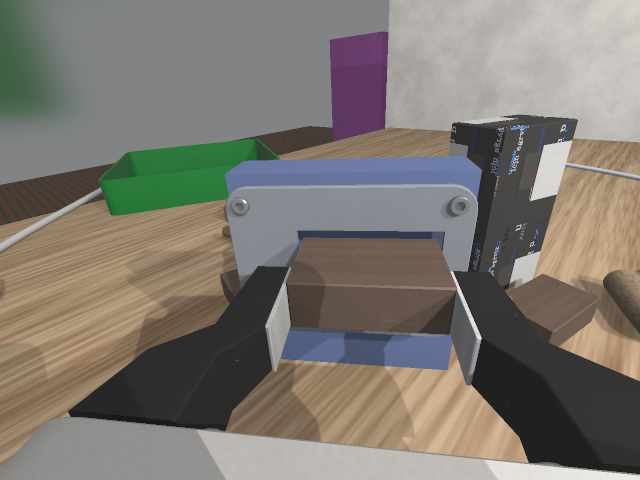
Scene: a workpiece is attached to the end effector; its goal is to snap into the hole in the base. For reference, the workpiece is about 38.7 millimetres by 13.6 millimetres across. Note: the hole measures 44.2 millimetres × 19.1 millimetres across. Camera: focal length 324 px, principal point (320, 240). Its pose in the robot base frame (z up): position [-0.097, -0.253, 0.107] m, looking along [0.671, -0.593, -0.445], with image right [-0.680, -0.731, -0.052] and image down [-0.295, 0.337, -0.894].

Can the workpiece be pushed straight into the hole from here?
Yes. It's lined up and straight, so slide it straight in.
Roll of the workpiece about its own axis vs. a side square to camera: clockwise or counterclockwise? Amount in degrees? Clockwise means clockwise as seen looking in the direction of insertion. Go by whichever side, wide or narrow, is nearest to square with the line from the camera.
1° clockwise
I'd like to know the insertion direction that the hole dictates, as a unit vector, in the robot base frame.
[0.64, -0.77, 0.00]
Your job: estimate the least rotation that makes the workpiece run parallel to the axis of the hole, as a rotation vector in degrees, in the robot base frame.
[0, 0, 0]
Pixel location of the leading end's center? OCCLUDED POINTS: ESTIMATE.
(368, 257)
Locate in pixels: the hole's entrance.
(367, 258)
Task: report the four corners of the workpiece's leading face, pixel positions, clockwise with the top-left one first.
(305, 238), (434, 239), (430, 277), (308, 273)
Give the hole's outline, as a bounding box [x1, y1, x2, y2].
[296, 230, 445, 286]
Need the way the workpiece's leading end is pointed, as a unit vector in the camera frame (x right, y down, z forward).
[0.13, -0.45, 0.88]
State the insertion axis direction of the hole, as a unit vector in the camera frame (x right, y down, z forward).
[0.13, -0.45, 0.88]
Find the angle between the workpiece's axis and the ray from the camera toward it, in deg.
30
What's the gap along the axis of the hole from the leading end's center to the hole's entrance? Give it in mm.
2.5 mm
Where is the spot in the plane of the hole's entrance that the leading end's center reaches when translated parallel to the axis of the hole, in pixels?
(368, 253)
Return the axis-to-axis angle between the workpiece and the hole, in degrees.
0
